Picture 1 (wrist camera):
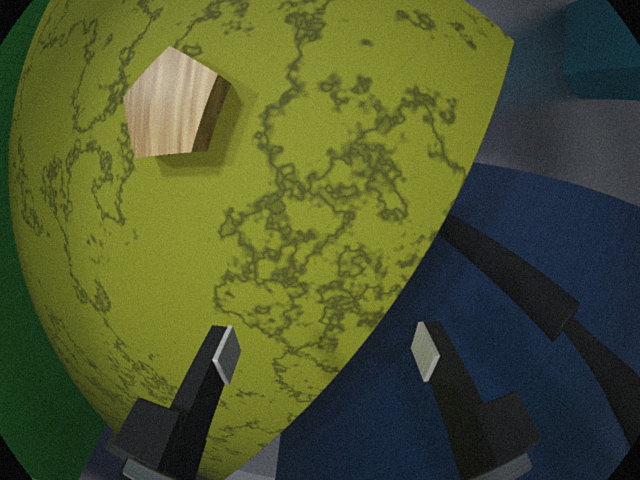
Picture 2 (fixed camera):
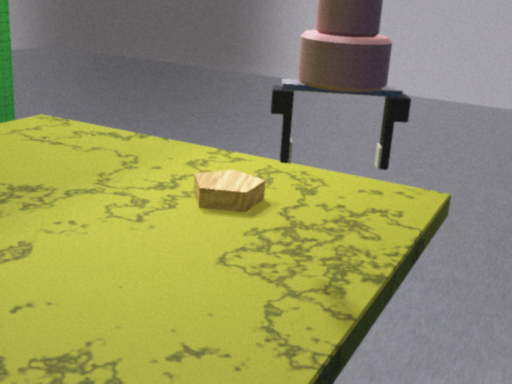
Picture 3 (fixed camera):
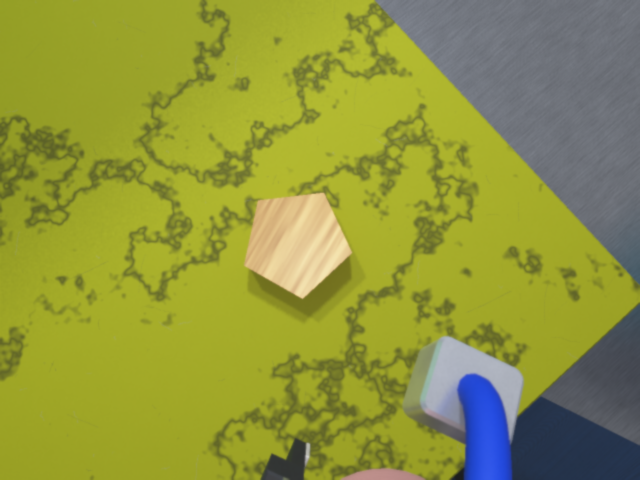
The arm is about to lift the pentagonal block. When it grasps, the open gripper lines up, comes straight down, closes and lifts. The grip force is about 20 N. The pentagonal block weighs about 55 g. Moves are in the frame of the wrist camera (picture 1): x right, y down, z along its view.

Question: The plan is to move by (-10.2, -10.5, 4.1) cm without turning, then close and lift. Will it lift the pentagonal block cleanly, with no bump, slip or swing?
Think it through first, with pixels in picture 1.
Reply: Open fingertips: (138, 157) and (222, 139)
Their height above the table: 0.6 cm
Way in: clear.
The fingers overlap it by 1.6 cm from their tips.
Width at the pads: 5.6 cm
Once gripped, the pads press on it about 20° from head-on.
Weight: about 55 g
Center of mass: (171, 105), 3.0 cm horizontally from the middle of where it's gripped
The pads can hold that.
Answer: Yes.

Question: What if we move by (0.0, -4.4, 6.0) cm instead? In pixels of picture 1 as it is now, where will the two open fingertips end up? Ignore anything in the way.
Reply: (265, 237) and (381, 235)

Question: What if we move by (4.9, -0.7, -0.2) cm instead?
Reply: (353, 328) and (501, 308)

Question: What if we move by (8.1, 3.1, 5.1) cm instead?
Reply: (387, 349) and (478, 334)

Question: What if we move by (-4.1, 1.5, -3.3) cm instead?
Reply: (127, 384) and (317, 423)

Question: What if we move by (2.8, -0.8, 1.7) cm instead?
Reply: (304, 311) and (450, 301)

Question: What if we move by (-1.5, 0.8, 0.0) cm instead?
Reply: (210, 351) and (380, 355)

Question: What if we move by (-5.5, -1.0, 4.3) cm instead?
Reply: (183, 288) and (295, 292)

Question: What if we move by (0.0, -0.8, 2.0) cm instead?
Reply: (249, 308) and (400, 305)
